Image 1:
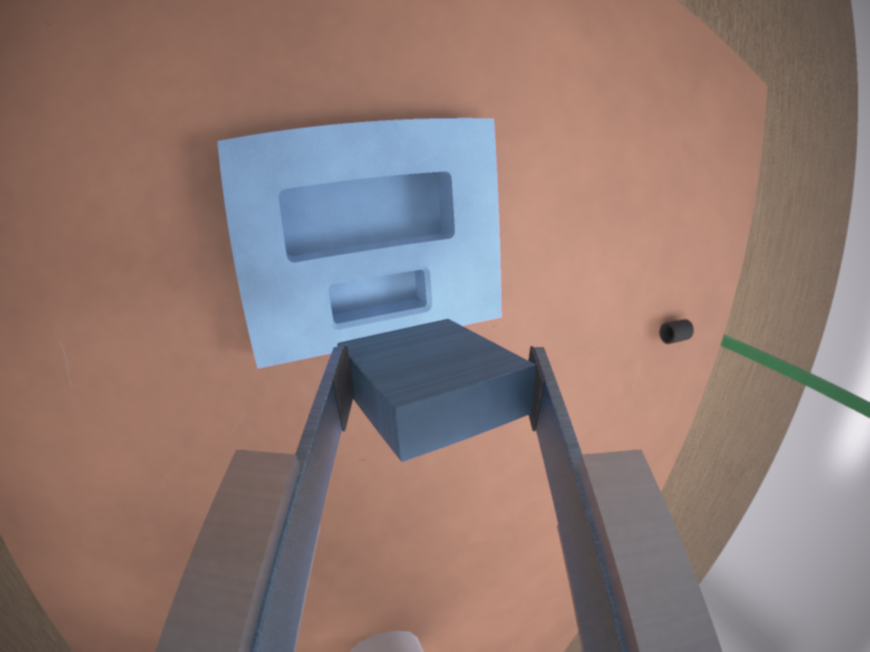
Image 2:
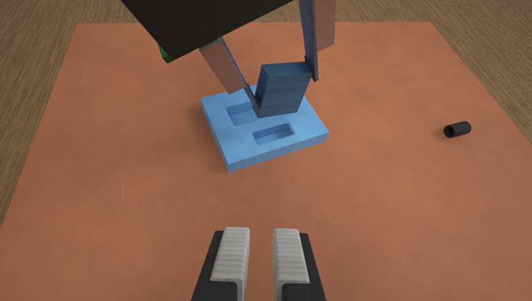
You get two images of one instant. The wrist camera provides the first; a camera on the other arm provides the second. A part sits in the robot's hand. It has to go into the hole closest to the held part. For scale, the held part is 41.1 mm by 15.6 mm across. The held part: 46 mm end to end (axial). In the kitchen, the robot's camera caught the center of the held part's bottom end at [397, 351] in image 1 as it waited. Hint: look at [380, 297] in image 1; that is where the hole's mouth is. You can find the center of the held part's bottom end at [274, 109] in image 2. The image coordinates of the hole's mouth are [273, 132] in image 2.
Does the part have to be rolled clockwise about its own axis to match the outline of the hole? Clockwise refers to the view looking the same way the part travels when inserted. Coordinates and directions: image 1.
no

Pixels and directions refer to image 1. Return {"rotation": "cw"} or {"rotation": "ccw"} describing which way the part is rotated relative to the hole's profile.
{"rotation": "cw"}

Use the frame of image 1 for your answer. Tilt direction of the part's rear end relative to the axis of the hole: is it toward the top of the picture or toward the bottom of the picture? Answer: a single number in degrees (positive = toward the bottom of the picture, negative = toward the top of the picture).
-1.1

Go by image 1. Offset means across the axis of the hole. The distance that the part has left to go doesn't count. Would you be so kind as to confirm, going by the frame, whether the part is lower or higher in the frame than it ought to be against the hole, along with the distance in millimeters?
Lower, 6.3 mm

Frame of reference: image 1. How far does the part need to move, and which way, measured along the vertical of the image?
6.3 mm toward the top

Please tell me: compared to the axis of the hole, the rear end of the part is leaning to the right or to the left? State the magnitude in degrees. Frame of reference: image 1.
7.4 degrees right
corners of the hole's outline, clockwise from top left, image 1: [328, 286], [425, 269], [428, 307], [334, 326]
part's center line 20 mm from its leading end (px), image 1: [424, 373]
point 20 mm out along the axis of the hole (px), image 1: [392, 310]
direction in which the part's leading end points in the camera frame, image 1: [-0.49, -0.28, 0.83]
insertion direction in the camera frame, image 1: [-0.37, -0.31, 0.88]
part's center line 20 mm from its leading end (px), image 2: [280, 93]
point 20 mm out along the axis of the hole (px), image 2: [275, 120]
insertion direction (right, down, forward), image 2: [-0.09, 0.56, 0.82]
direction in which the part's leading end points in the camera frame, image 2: [-0.20, 0.60, 0.77]
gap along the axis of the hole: 44.6 mm
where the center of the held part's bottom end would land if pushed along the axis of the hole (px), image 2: [270, 138]
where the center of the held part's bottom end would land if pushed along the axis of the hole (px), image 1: [368, 312]

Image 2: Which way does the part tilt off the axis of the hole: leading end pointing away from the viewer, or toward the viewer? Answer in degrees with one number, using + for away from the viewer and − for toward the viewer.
-4.5
